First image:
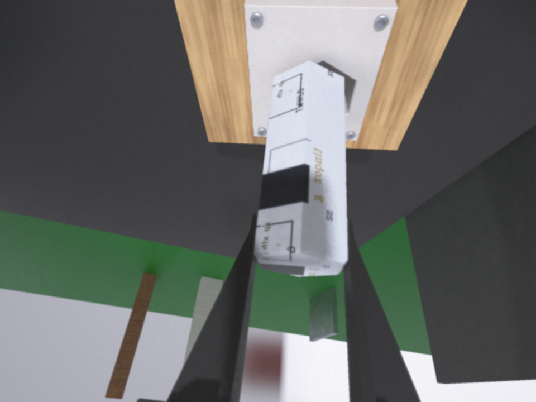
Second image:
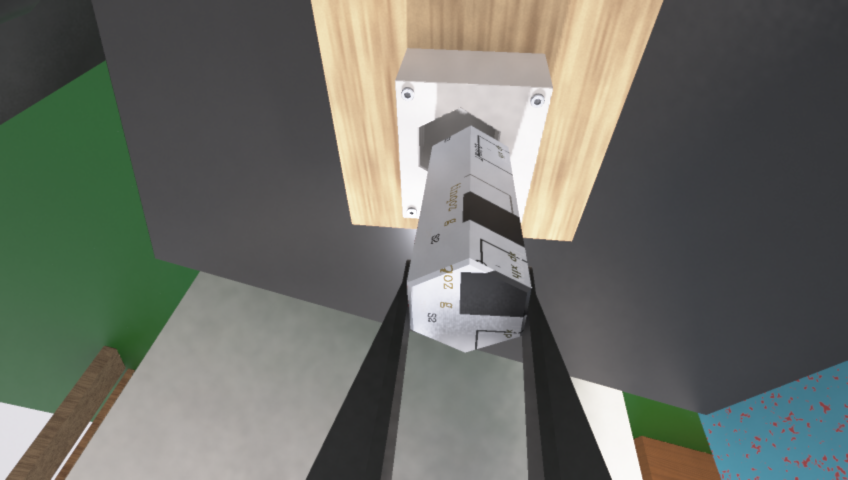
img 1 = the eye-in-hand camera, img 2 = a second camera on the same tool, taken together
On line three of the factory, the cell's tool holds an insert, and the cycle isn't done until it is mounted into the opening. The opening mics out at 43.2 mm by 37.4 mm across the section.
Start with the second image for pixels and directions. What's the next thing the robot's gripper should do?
Tilt the insert's rear end 8 degrees away from the camera, pivoting on its tip. Turn it 3 degrees clockwise, as seen from its rear end. Shift the insert 6.4 mm left and 6.4 mm toward the camera. Then slide it straight in.

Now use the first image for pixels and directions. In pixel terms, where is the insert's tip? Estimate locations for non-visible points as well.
(307,90)

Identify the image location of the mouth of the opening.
(318,97)

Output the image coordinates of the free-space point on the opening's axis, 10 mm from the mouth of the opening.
(318,109)

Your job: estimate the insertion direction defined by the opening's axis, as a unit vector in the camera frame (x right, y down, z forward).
[0.08, -0.82, 0.56]

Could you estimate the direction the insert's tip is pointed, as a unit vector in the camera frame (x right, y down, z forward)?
[0.09, -0.90, 0.43]

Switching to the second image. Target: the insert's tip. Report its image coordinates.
(469,165)

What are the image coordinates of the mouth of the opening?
(457,149)

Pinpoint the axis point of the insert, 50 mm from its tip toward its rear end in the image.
(468,224)

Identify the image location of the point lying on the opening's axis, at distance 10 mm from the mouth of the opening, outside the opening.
(456,161)

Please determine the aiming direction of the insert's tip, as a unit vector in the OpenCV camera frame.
[0.10, -0.61, 0.79]

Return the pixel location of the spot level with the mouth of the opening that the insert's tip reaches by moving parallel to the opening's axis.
(469,161)

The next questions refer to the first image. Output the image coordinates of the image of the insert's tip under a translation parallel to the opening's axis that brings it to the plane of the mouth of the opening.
(307,87)
